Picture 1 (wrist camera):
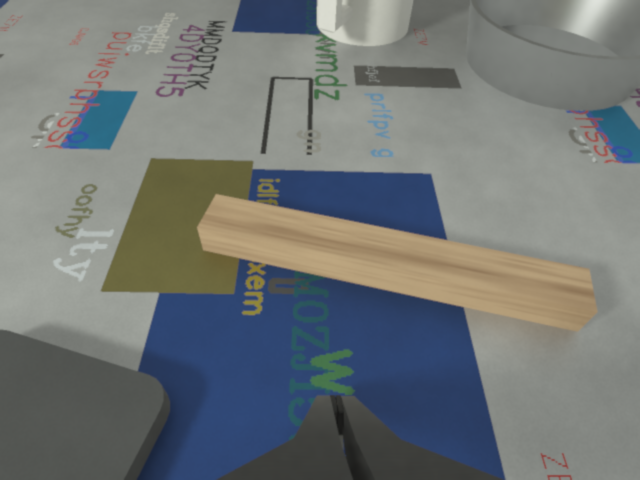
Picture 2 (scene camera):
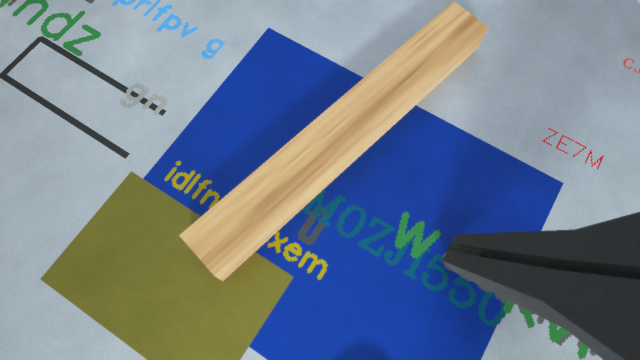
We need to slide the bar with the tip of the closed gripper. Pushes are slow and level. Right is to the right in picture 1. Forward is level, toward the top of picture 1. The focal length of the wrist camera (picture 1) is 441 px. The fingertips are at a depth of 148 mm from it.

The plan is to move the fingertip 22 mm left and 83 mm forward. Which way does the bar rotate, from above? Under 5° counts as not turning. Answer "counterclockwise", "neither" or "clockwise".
clockwise

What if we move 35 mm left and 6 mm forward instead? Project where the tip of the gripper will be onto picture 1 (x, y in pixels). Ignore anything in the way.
[233, 388]

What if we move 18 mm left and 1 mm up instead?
[281, 404]
